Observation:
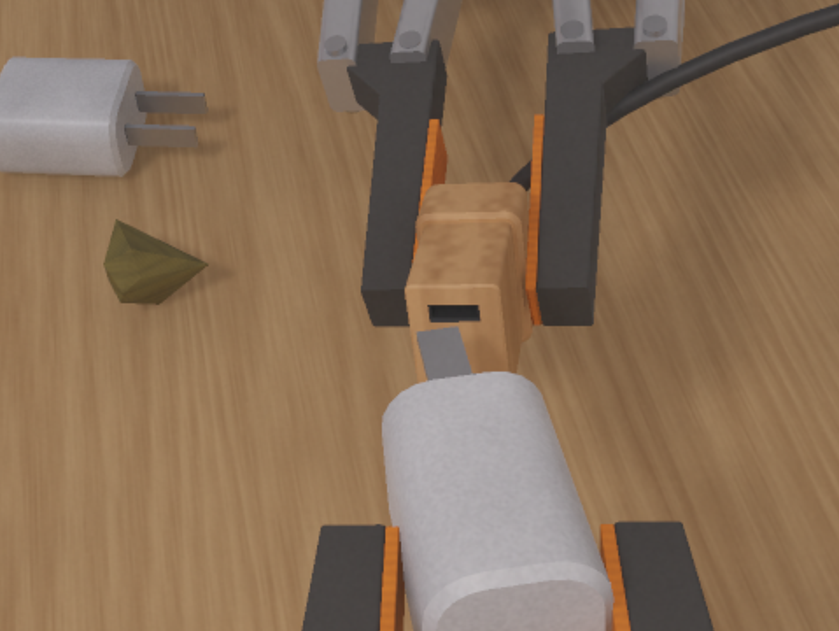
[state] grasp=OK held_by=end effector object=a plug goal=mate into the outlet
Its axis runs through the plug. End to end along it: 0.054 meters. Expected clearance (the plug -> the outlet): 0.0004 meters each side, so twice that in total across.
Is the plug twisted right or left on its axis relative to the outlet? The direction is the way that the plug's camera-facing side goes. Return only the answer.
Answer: Right
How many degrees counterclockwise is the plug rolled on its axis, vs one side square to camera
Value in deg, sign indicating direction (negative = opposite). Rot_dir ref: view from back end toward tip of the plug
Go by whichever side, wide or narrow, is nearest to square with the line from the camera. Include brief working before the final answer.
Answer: Across its tip, its midline runs from (418, 366) to (459, 361)
Square to the camera, that would run from (418, 369) to (459, 358)
So it's rolled about 9° clockwise
=> -9
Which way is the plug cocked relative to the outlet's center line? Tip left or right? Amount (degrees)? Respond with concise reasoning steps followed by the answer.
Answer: Tip at (439, 363)
30 mm back along its center line: (479, 511)
If it were straight, that would be at (406, 494)
The difference has a component of 75.1 px right
At about 7.67 px/mm, that's 75.1 / 7.67 = 9.8 mm
Its back end leans asin(9.8 / 30) = 19° that way, so its tip points left
=> Left, 19°
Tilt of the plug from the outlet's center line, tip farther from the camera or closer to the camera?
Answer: Closer
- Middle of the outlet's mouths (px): (458, 348)
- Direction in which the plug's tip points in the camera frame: [-0.09, -0.51, 0.86]
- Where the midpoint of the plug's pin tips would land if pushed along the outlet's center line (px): (445, 339)
